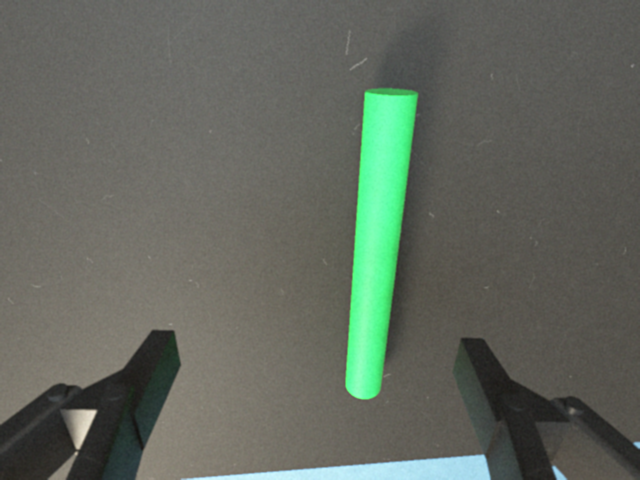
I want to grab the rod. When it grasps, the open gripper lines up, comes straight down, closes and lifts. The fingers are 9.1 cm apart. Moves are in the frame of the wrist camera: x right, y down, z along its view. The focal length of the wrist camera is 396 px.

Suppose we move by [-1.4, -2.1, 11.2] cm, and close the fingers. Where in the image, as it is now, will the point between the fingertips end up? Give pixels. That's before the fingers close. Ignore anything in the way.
[295, 266]

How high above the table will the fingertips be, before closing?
1.2 cm

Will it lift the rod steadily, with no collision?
No

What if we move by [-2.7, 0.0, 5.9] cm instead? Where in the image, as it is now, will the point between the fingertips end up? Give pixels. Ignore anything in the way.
[261, 316]

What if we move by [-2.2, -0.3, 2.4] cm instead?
[261, 326]

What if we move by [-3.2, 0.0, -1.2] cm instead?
[210, 363]
